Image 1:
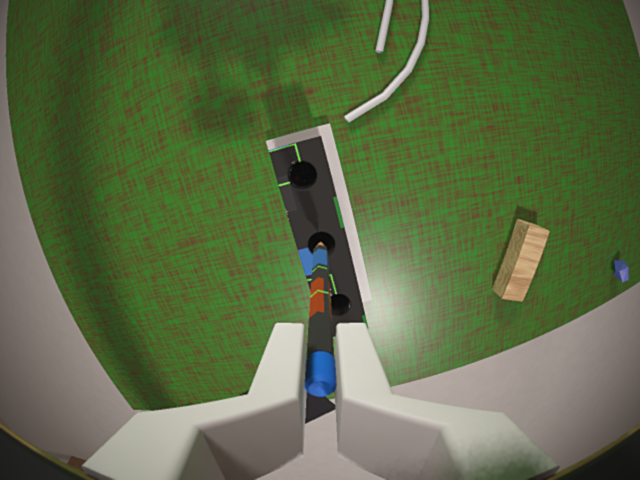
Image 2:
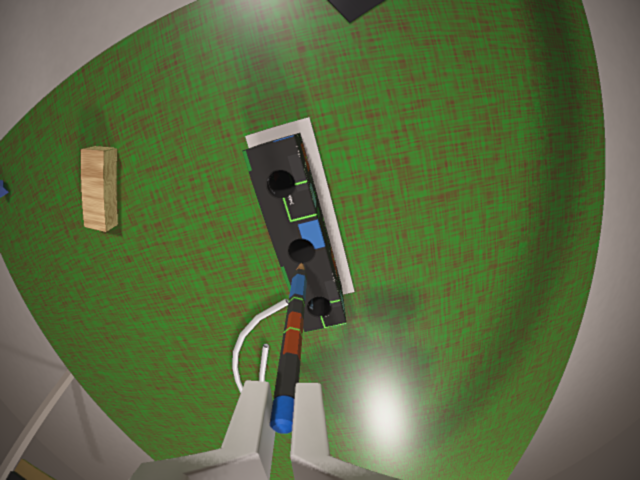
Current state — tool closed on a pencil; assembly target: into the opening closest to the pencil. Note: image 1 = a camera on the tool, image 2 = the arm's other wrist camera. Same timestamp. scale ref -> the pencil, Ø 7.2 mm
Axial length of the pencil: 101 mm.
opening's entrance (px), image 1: (321, 245)
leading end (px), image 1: (320, 242)
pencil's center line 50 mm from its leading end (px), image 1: (320, 286)
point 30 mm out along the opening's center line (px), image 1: (321, 266)
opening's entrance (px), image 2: (301, 251)
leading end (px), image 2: (301, 262)
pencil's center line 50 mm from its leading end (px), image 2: (294, 318)
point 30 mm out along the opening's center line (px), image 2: (297, 277)
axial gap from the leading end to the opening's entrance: 6.7 mm
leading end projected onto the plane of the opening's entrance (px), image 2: (302, 257)
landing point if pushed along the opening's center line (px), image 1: (320, 238)
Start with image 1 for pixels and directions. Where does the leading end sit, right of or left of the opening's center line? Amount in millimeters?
left, 0.5 mm
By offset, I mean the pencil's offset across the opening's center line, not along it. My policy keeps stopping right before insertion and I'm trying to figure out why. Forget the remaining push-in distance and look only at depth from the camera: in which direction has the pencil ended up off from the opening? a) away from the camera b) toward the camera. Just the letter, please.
b
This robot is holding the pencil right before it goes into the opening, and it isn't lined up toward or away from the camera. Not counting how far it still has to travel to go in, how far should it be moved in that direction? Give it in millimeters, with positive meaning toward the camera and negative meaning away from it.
-3.8 mm
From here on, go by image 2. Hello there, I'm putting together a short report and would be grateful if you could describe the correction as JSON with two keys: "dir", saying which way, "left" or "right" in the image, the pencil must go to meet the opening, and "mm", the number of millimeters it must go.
{"dir": "left", "mm": 1.0}
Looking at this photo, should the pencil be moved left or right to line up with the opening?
It should be moved left.
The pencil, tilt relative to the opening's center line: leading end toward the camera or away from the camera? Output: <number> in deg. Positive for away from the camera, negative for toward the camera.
0
